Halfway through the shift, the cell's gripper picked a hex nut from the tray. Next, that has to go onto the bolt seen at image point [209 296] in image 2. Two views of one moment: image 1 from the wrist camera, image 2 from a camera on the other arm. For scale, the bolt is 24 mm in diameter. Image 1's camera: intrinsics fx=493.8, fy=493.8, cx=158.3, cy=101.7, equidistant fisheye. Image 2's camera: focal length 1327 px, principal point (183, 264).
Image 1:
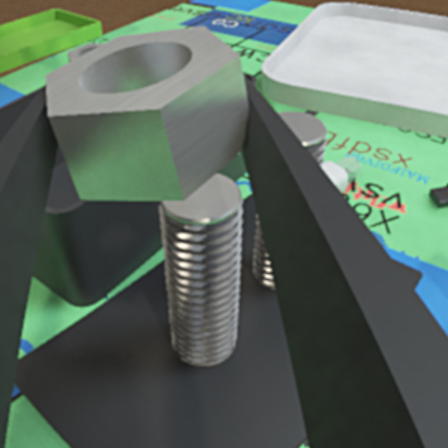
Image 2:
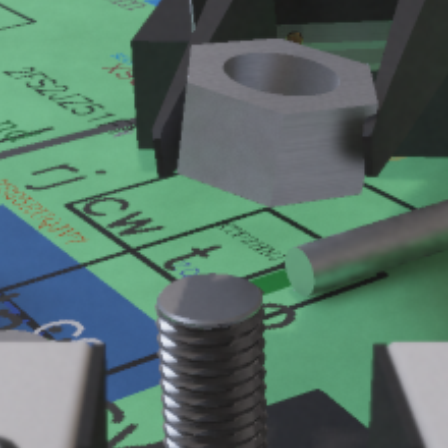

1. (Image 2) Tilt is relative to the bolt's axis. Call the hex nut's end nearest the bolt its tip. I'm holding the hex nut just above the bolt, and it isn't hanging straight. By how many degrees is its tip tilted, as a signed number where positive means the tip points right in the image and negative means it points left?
-9°
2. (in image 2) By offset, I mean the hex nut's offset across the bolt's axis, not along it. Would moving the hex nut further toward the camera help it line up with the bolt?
Yes
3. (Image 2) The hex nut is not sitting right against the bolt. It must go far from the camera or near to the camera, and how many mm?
Near to the camera, by 11.6 mm.
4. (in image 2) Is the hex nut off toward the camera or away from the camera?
away from the camera
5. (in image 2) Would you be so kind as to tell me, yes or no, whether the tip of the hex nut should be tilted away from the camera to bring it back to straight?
No
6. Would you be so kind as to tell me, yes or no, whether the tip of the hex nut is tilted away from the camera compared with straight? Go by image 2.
Yes
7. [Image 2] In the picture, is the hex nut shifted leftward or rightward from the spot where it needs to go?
It's shifted rightward.
